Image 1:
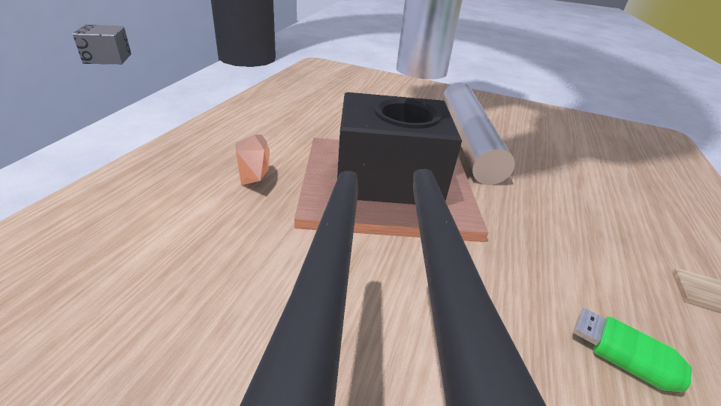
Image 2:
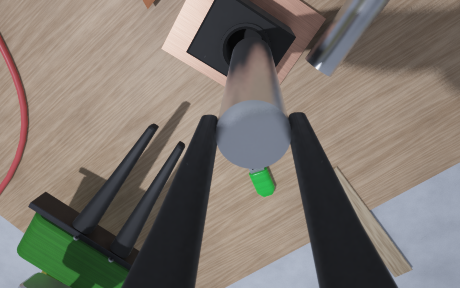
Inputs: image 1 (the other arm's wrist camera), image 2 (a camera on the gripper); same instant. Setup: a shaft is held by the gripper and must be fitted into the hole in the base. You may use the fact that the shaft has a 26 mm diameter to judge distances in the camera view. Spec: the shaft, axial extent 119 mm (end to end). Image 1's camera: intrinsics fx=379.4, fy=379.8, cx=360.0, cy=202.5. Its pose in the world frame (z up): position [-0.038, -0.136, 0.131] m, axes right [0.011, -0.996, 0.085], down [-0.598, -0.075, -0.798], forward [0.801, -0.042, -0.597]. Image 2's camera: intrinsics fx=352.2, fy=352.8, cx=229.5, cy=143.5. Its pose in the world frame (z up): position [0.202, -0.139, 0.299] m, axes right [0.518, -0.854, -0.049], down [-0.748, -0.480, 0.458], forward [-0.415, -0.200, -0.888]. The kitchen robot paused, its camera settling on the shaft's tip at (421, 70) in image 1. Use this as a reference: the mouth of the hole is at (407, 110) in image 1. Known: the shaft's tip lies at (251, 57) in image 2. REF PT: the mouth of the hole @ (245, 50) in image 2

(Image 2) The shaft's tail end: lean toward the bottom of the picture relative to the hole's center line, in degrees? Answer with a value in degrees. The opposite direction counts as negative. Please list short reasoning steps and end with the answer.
Tip at (251, 57)
50 mm back along its center line: (252, 79)
If it were straight, that would be at (252, 81)
The difference has a component of 1.5 px toward the top of the picture
At about 1.88 px/mm, that's 1.5 / 1.88 = 0.8 mm
Its tail end leans asin(0.8 / 50) = 1° that way, so its tip points toward the bottom of the picture
Final answer: -1
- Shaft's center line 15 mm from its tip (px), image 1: (426, 39)
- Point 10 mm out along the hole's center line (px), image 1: (411, 91)
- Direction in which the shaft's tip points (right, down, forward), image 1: [-0.08, 0.81, 0.59]
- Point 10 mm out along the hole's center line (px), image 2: (245, 53)
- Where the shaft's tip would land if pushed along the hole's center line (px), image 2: (251, 50)
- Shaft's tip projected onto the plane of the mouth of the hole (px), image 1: (414, 109)

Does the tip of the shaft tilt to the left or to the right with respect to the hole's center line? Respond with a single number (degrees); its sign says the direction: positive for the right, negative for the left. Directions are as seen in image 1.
1
